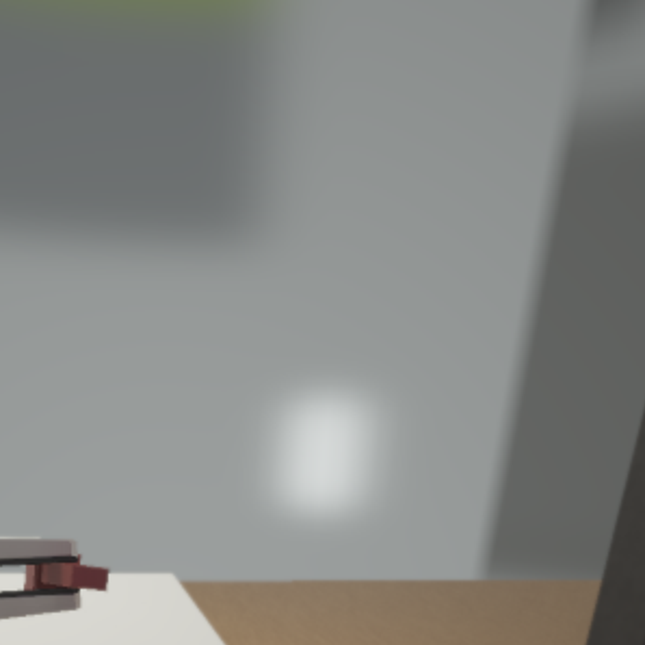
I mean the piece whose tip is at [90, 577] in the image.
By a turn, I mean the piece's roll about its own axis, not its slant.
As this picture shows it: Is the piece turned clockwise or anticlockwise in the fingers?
Clockwise
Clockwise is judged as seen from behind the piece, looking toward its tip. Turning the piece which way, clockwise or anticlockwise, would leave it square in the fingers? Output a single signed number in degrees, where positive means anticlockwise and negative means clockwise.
-10
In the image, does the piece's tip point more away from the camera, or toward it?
Toward
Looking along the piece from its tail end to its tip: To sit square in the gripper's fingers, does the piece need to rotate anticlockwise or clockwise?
Clockwise
